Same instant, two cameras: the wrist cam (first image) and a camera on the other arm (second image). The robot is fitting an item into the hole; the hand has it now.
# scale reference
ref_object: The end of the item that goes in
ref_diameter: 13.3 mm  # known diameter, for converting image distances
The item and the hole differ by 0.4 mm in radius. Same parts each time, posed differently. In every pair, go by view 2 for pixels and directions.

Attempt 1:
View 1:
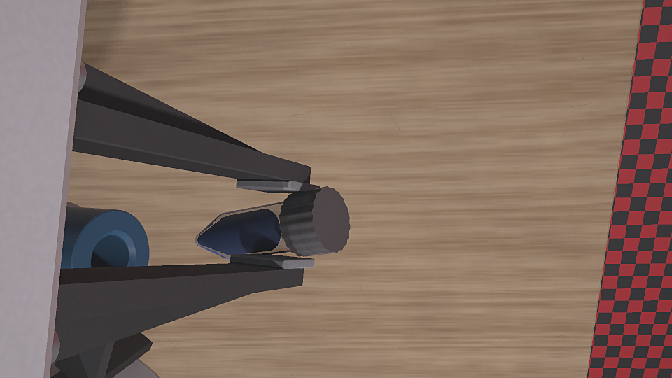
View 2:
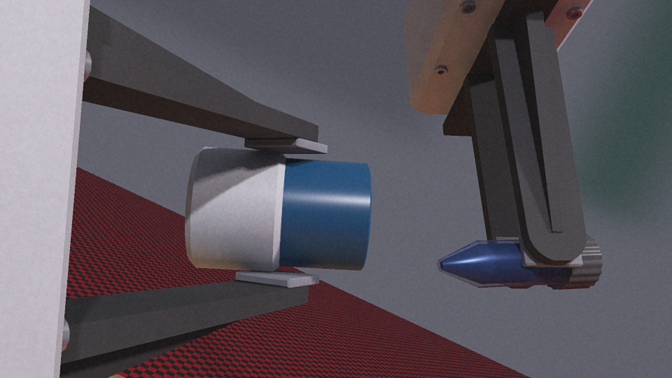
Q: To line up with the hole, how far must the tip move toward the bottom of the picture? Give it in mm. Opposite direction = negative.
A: -12.0
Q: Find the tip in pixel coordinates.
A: (439, 265)
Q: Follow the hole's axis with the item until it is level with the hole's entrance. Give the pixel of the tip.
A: (360, 260)

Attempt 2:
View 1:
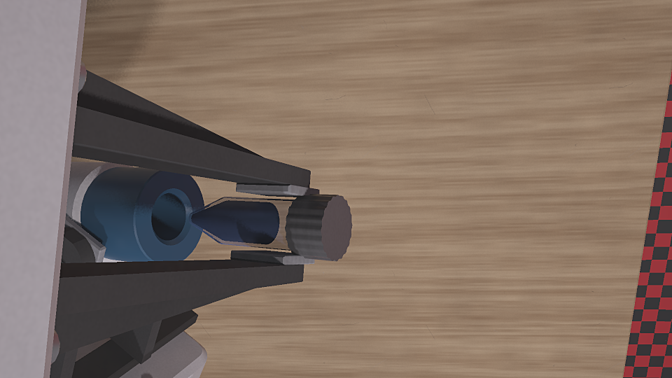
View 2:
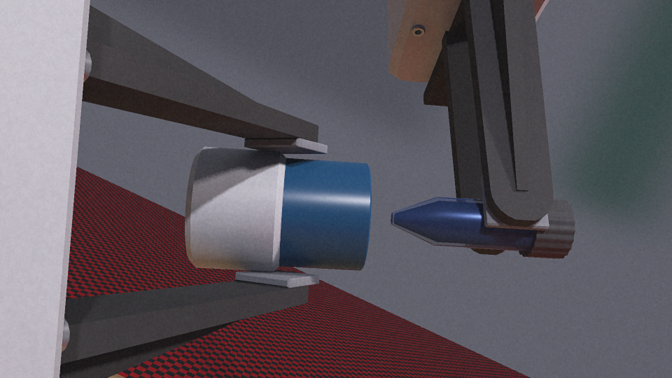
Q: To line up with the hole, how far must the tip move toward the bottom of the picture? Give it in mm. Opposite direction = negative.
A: 0.0
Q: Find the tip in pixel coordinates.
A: (391, 218)
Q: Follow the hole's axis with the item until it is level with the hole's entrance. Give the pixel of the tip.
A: (364, 216)

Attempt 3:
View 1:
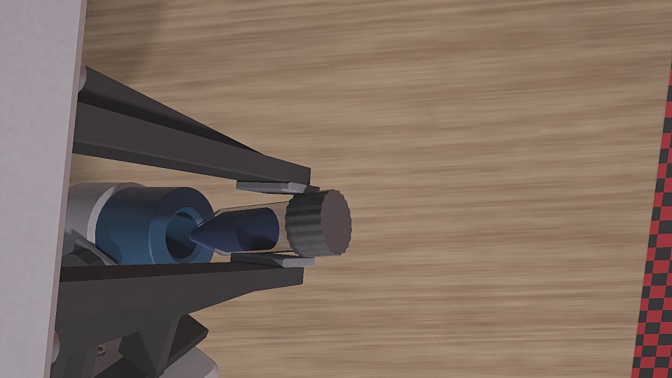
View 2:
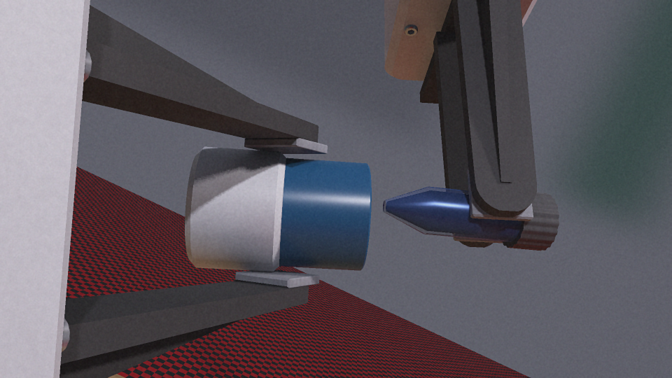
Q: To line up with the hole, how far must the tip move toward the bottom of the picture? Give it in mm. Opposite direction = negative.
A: 3.2
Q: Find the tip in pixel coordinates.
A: (384, 206)
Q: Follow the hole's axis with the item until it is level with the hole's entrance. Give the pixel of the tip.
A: (364, 204)
